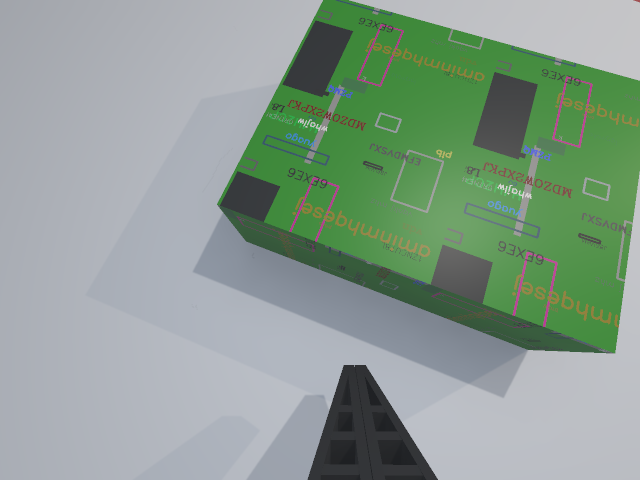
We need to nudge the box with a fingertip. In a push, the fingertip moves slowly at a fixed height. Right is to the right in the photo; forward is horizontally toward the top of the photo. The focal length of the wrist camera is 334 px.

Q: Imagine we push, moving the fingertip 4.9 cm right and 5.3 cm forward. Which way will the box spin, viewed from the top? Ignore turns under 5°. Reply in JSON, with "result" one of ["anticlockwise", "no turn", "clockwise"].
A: {"result": "anticlockwise"}

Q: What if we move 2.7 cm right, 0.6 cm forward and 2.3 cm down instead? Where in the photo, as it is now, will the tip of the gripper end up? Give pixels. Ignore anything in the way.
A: (413, 357)

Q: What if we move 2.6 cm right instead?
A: (430, 378)

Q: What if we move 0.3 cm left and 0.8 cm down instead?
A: (343, 375)

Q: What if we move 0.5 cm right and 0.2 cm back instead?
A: (370, 383)
